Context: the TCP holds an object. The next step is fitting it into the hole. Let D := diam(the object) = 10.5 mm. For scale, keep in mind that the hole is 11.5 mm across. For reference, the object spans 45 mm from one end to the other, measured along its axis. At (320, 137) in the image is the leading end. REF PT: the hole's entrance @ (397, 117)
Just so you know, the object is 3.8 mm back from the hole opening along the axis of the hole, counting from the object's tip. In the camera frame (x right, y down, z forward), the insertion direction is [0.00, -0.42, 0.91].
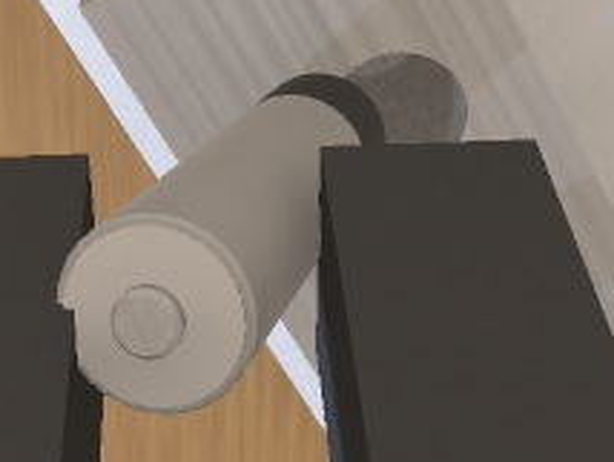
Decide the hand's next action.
Swing the object's rear end 12° right and 17° to the far side, pivoting on its leading end. Shift the object 6.4 mm right and 1.9 mm to the far side. Then push it straight in.
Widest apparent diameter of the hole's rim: 142 px
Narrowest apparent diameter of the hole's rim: 125 px
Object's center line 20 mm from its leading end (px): (262, 199)
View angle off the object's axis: 16°
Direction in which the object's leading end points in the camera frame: [0.28, -0.19, 0.94]
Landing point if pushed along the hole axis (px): (315, 117)
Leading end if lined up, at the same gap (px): (403, 137)
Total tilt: 21°
